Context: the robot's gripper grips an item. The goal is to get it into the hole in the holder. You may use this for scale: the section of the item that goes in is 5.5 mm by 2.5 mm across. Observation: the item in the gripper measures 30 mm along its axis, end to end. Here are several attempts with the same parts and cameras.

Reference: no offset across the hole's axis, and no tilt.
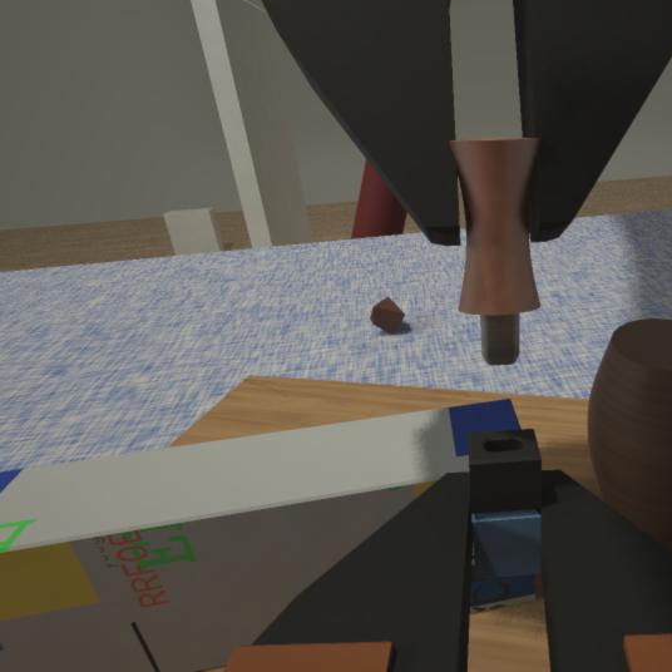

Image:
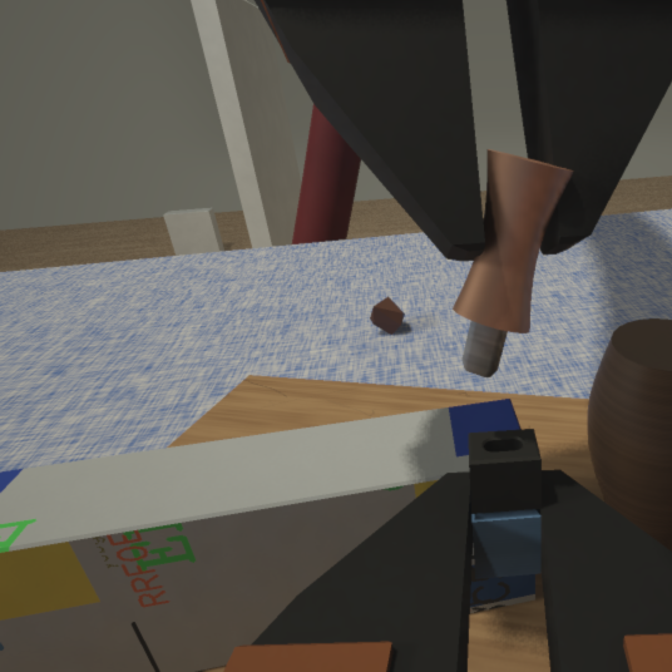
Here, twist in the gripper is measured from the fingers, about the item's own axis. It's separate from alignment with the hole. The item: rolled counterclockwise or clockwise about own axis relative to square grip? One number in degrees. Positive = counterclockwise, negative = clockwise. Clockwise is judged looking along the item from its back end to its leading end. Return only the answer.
-27
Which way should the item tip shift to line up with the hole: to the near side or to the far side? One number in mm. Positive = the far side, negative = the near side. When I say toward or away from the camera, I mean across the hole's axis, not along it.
-0.4
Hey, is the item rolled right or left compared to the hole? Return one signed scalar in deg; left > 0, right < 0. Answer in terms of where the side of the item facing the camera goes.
19
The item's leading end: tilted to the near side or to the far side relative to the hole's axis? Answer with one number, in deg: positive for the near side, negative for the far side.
0
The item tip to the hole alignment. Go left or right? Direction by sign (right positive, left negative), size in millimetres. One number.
3.4

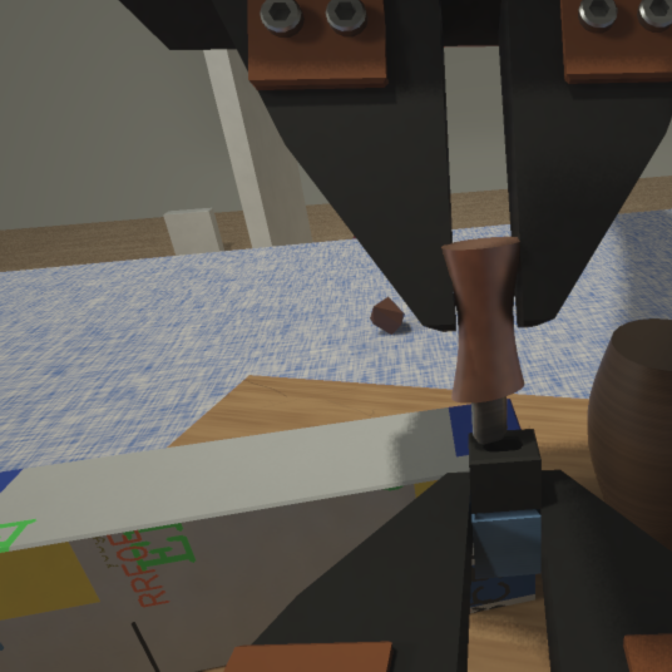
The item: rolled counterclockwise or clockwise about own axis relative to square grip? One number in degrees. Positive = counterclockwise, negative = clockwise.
19
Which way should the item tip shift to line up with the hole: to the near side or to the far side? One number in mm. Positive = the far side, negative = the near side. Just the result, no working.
-0.2
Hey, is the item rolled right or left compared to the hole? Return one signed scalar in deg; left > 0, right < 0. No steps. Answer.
-19
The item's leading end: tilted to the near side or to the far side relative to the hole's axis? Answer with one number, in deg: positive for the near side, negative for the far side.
0
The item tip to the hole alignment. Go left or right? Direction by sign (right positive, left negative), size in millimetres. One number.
1.9

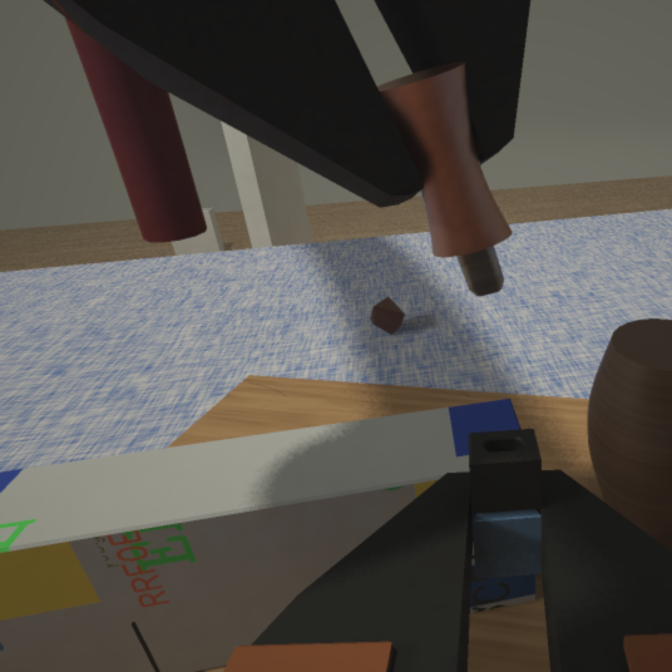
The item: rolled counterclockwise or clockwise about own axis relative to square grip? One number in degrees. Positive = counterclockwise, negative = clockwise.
-27
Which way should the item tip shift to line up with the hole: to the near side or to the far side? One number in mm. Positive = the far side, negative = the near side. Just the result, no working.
-5.4
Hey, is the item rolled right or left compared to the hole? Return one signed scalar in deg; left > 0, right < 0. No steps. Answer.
2
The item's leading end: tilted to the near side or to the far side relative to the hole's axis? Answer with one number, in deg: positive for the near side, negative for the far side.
-16
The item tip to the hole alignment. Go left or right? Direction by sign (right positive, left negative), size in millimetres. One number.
1.5

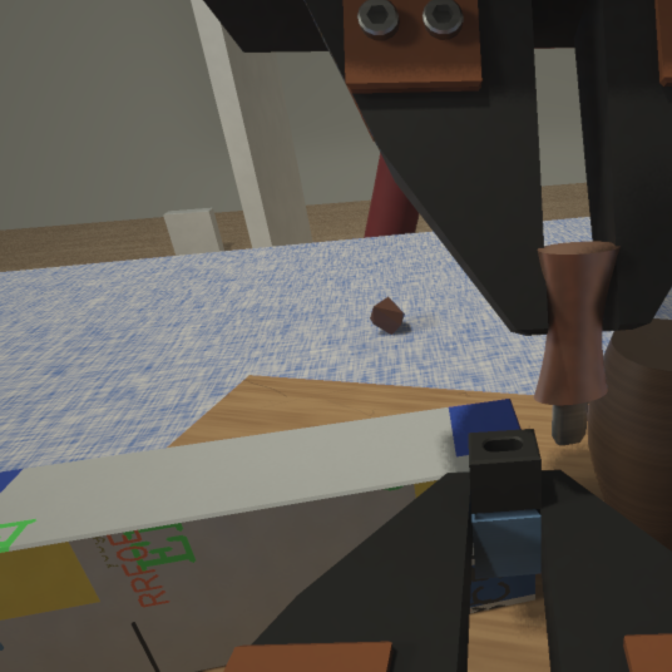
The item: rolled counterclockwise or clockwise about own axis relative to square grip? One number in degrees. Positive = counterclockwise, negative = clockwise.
10
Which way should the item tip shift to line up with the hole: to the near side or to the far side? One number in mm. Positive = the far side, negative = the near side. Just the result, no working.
-0.9
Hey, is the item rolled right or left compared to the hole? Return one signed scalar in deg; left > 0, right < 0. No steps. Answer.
-10
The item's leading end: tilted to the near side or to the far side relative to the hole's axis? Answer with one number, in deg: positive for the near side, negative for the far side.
-2
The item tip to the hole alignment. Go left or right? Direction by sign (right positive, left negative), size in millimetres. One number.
-9.9

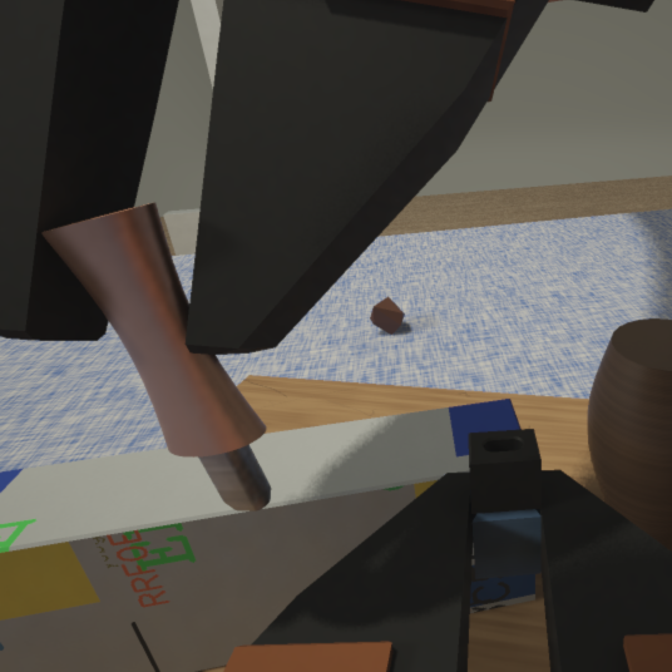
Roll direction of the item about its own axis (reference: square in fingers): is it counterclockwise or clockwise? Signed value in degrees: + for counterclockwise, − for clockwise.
-20
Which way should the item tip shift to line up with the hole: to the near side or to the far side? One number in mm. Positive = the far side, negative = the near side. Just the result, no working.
16.1
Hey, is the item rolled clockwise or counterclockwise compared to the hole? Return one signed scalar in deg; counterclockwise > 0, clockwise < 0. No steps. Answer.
-20
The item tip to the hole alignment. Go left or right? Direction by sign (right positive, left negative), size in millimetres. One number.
30.5

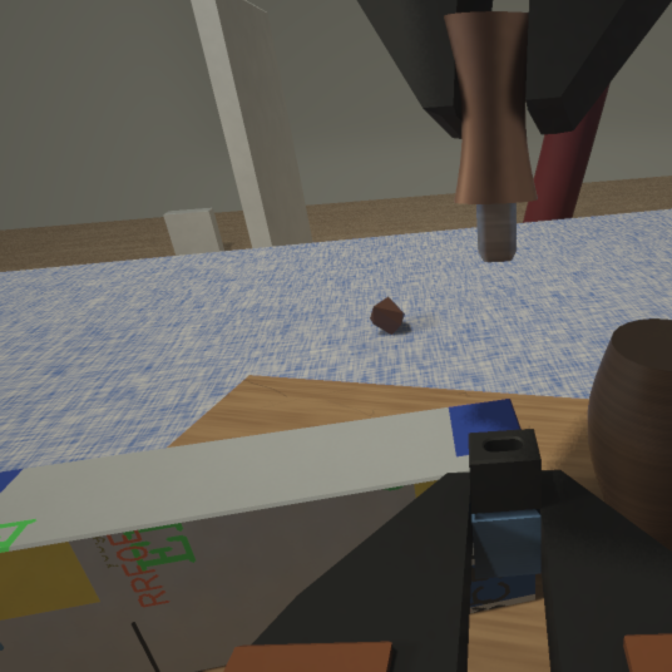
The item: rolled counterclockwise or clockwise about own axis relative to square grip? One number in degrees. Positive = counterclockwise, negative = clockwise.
22
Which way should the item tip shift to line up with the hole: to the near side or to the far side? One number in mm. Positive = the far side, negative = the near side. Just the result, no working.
-3.9
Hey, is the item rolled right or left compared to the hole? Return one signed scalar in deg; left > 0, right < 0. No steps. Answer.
-1
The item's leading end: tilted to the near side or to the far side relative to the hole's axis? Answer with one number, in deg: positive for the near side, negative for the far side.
0
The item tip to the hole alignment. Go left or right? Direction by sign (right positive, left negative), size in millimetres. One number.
0.1

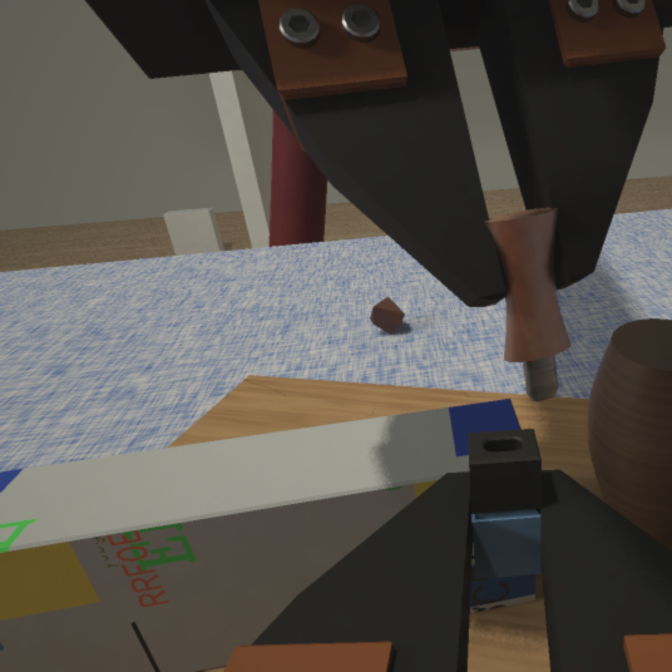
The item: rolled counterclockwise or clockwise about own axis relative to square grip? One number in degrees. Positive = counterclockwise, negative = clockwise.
0
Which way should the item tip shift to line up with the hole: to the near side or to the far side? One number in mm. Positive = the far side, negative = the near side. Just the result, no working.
-8.2
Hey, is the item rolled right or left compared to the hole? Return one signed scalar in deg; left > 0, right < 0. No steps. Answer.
-13
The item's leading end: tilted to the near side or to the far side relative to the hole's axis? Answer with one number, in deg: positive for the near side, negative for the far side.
1
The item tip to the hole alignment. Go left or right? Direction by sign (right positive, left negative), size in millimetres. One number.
-6.4
